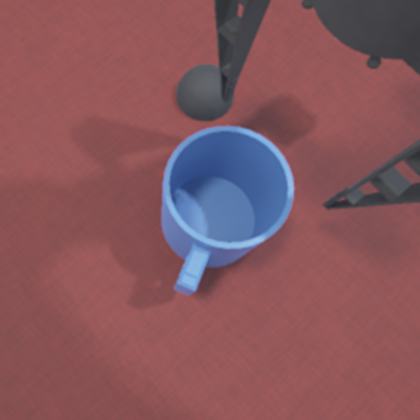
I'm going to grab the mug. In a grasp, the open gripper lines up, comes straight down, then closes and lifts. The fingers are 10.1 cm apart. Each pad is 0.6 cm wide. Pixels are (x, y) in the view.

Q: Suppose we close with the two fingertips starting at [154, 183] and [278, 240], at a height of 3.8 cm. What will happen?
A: It's held firmly, and lifts cleanly.
